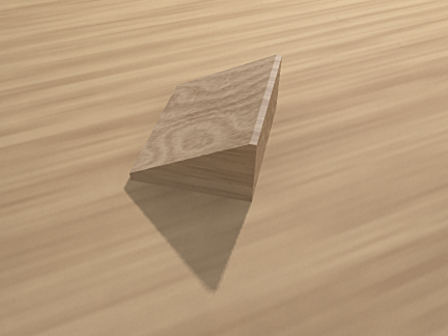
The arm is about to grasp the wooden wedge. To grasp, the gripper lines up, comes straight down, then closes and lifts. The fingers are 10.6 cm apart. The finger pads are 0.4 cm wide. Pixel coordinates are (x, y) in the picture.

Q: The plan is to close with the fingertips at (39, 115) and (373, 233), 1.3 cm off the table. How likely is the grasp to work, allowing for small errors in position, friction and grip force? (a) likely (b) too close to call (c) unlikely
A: c
